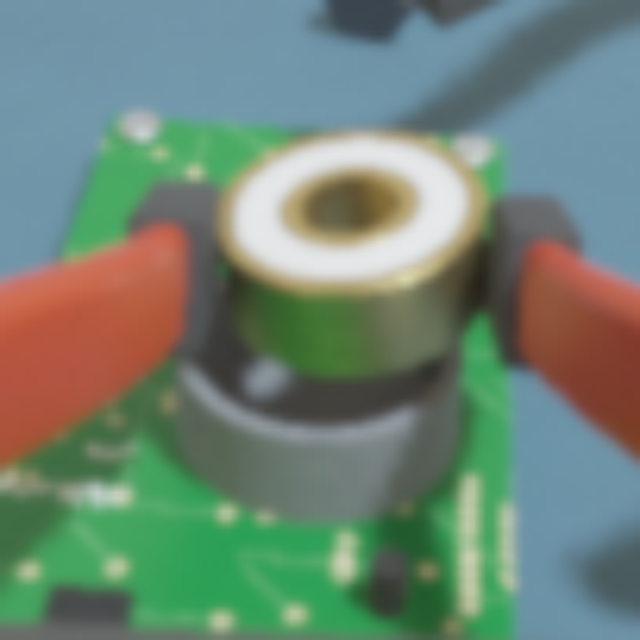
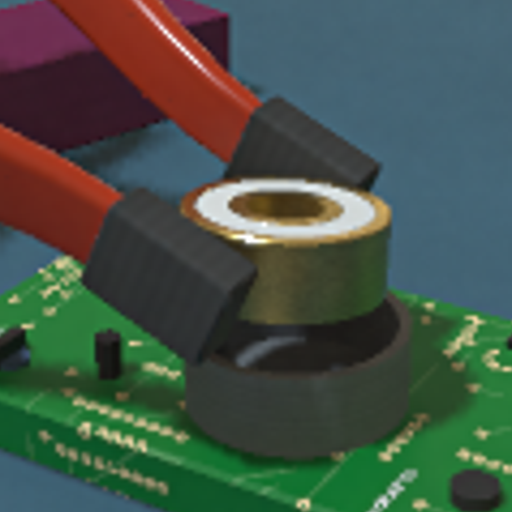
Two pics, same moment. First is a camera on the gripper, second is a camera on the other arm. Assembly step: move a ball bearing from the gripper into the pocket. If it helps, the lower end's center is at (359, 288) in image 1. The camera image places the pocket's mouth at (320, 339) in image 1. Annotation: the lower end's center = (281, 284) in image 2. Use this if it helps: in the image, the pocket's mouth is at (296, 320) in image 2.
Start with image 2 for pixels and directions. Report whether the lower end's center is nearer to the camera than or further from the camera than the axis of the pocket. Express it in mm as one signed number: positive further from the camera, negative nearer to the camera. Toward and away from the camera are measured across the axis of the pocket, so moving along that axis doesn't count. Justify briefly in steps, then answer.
Image 2: lower end at (281, 284), pocket at (296, 320)
Image 1: lower end at (359, 288), pocket at (320, 339)
Let g be the gap along the axis, d the offset away from image 2's camera, and s the offset to the right in image 2
s ≈ -2.2 mm
In image 2 it looks 5.2 mm out along the axis: 0.87 g + 0.49 d = 5.2
In image 1 it looks 4.2 mm across the axis (right is positive): -0.89 d - 0.45 s = 4.2
Solving: g = 8.0 mm, d = -3.6 mm
So: -3.6
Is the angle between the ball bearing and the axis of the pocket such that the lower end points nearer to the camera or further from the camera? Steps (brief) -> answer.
Lower end at (281, 284)
10 mm back along its center line: (285, 218)
If it were straight, that would be at (281, 221)
The difference has a component of 3.7 px further from the camera
At about 3.06 px/mm, that's 3.7 / 3.06 = 1.2 mm
Its top leans asin(1.2 / 10) = 7° that way, so its lower end points nearer to the camera
So: Nearer
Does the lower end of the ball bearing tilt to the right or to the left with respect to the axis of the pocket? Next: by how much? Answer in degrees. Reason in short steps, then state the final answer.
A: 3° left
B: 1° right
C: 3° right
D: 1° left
Lower end at (281, 284)
10 mm back along its center line: (285, 218)
If it were straight, that would be at (281, 221)
The difference has a component of 3.7 px to the right
At about 7.1 px/mm, that's 3.7 / 7.1 = 0.5 mm
Its top leans asin(0.5 / 10) = 3° that way, so its lower end points to the left
So: A
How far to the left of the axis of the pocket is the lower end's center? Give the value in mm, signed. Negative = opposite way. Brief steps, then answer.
Lower end at (281, 284), pocket at (296, 320)
Gap along the axis ≈ 8.0 mm
Pushed straight in, it lands at (282, 332)
Its miss has a component of 14.8 px to the left
Scale that way ≈ 6.84 px/mm
Offset = 14.8 / 6.84 = 2.2 mm
So: 2.2
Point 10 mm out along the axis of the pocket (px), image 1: (323, 271)
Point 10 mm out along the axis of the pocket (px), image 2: (296, 260)
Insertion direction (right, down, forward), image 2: [0.01, 0.92, 0.40]
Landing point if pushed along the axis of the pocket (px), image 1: (356, 342)
